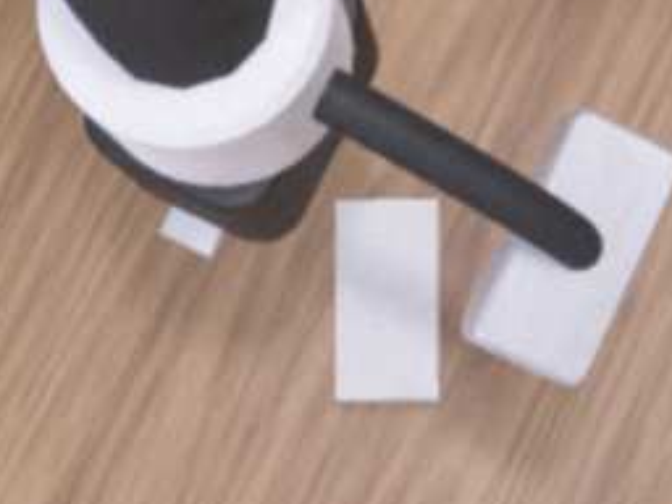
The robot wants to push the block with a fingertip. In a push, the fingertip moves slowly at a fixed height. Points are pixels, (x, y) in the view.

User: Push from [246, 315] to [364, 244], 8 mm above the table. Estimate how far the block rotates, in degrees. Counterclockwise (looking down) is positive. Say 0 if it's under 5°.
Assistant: -19
